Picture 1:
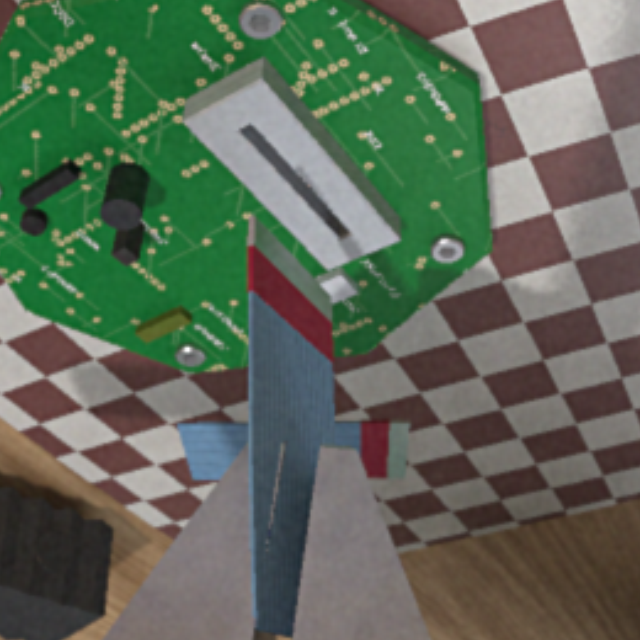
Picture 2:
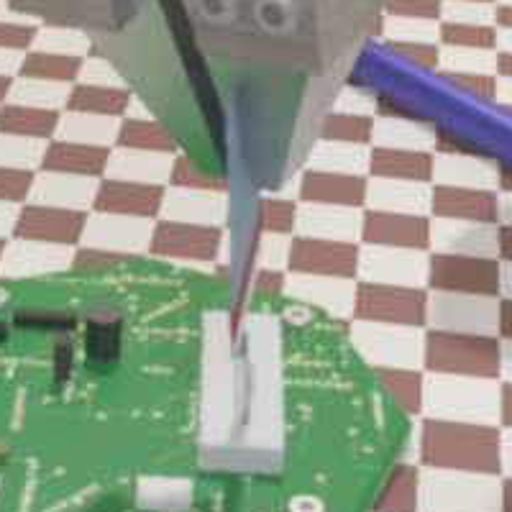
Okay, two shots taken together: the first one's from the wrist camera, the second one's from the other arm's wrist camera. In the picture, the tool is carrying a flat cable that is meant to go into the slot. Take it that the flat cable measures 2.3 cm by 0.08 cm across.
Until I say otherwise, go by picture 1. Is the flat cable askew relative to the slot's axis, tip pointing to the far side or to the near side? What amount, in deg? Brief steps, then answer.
Tip at (292, 259)
30 mm back along its center line: (297, 488)
If it were straight, that would be at (284, 465)
The difference has a component of 27.5 px to the far side
At about 4.37 px/mm, that's 27.5 / 4.37 = 6.3 mm
Its rear end leans asin(6.3 / 30) = 12° that way, so its tip points to the near side
Final answer: 12° to the near side
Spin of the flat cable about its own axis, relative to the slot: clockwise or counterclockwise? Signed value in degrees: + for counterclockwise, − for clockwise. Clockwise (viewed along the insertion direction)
-10
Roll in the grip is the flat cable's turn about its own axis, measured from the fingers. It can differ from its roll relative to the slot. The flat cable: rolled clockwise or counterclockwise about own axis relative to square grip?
Counterclockwise
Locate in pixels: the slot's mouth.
(297, 185)
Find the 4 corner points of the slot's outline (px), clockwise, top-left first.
(238, 131), (251, 124), (350, 234), (338, 239)
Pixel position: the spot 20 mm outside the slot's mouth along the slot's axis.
(291, 298)
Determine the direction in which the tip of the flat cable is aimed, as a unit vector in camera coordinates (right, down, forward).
[-0.08, -0.94, 0.33]
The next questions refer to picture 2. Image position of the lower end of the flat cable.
(246, 303)
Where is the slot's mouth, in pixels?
(241, 374)
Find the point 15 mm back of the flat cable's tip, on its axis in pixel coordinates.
(245, 229)
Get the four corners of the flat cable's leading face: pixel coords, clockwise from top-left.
(256, 251), (262, 252), (236, 359), (230, 358)
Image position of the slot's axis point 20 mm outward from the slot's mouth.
(251, 265)
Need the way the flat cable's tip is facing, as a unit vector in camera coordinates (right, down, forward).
[0.05, 0.67, 0.74]
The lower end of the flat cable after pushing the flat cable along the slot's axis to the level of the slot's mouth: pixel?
(240, 375)
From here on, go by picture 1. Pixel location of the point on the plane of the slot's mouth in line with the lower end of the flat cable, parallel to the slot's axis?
(296, 187)
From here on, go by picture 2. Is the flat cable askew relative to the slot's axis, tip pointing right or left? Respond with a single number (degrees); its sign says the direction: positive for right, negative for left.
4
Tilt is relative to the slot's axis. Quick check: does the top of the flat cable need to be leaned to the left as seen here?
No.
